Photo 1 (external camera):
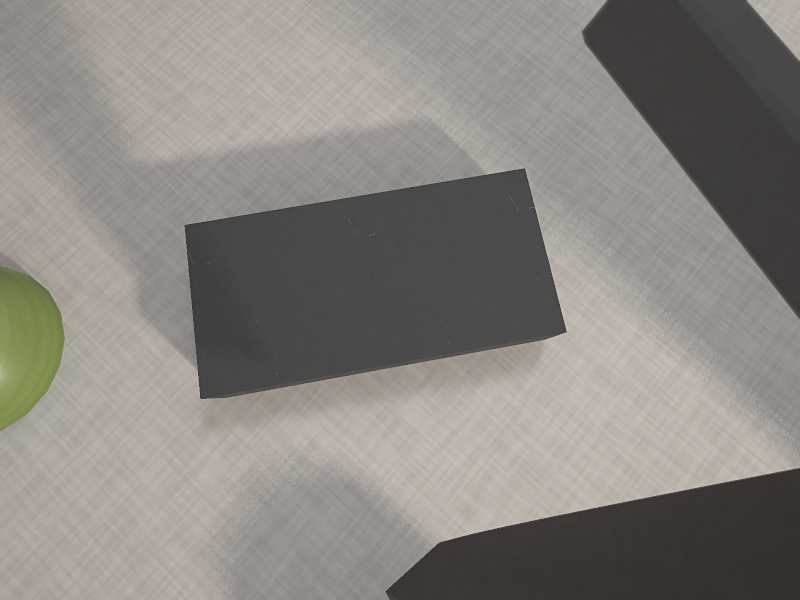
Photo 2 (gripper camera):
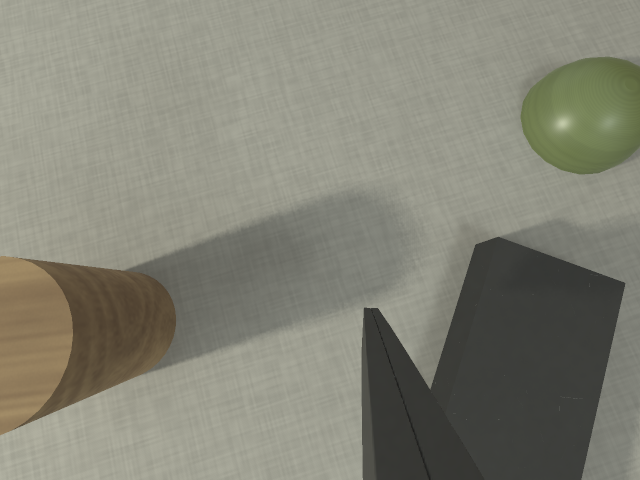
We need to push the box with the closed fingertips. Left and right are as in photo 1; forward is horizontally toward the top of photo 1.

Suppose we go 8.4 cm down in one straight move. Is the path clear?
No.
